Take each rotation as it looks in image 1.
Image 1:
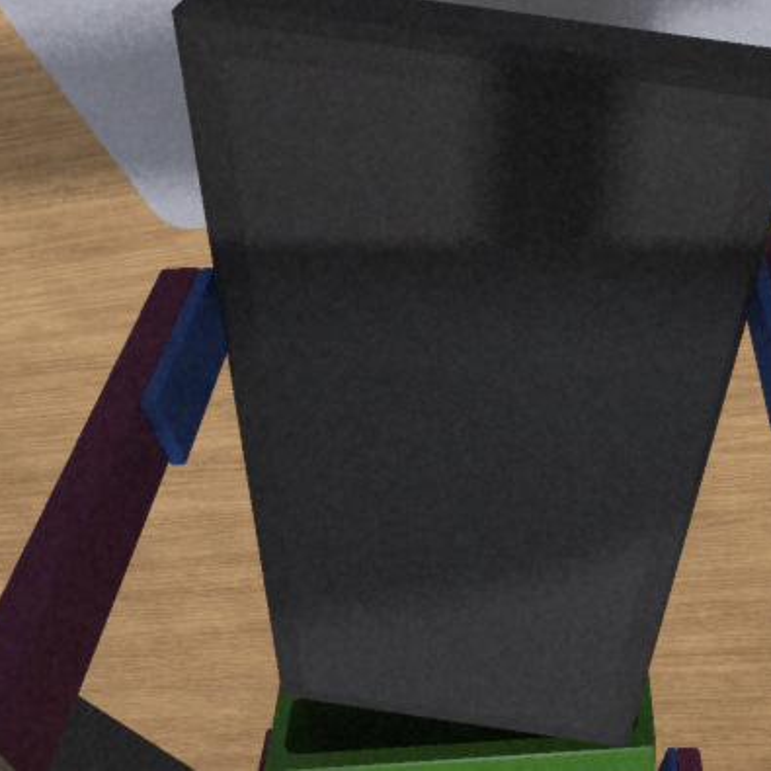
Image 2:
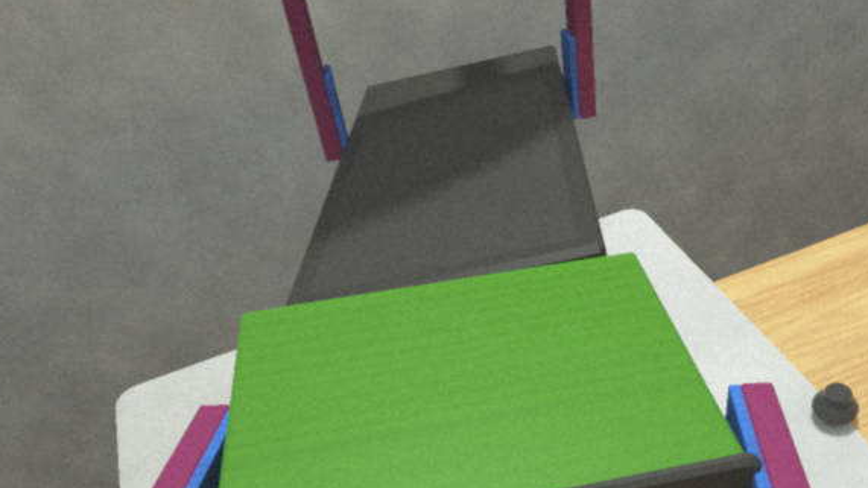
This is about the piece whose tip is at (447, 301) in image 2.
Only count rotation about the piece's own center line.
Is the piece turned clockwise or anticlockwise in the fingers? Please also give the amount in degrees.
clockwise, 7°

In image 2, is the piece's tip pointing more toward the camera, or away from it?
toward

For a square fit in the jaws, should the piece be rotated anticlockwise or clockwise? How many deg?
anticlockwise, 7°
